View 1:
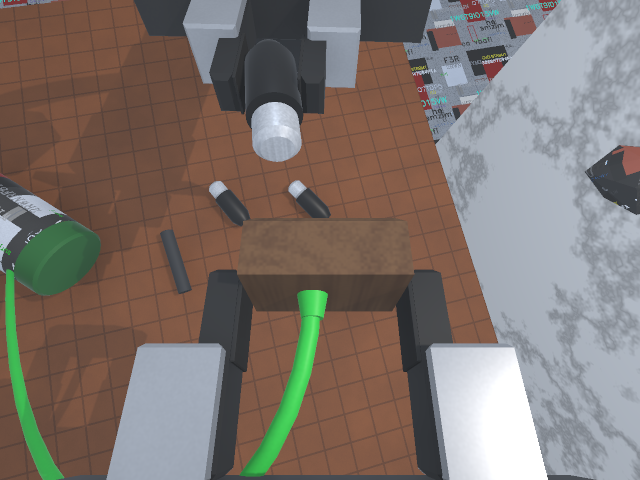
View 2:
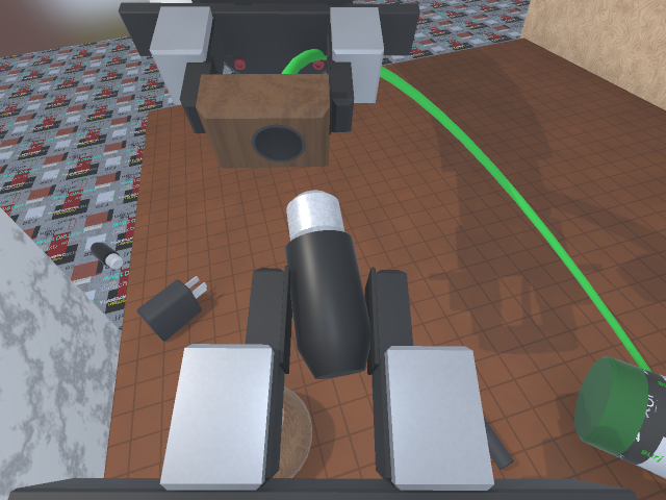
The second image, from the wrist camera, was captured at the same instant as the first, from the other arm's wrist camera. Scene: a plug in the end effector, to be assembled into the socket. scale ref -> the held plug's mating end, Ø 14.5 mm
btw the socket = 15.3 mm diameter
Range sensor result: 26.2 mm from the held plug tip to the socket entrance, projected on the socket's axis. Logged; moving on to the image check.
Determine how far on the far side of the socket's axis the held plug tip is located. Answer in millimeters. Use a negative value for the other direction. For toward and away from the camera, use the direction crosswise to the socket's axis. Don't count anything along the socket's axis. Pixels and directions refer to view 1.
-6

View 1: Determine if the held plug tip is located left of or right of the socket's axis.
left

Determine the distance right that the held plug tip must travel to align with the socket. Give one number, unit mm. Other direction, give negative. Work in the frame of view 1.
11

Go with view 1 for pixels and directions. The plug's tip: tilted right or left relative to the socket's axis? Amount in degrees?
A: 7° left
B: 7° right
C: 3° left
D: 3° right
B

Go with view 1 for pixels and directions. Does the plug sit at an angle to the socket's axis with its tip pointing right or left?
right

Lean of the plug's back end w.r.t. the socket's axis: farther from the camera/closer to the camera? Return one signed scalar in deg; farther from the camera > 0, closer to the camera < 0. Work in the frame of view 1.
3

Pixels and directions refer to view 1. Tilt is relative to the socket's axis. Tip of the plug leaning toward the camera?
Yes
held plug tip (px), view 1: [277, 149]
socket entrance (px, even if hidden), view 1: [313, 239]
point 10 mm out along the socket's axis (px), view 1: [313, 208]
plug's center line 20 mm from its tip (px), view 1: [273, 104]
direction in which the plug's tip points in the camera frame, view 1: [0.12, 0.86, -0.50]
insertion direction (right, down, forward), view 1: [0.00, 0.88, -0.47]
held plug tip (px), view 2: [311, 200]
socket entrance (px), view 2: [278, 144]
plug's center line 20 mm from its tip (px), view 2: [322, 267]
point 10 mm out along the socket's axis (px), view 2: [278, 169]
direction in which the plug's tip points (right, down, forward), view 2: [-0.16, -0.90, 0.39]
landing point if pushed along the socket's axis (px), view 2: [310, 128]
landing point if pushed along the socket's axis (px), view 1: [272, 226]
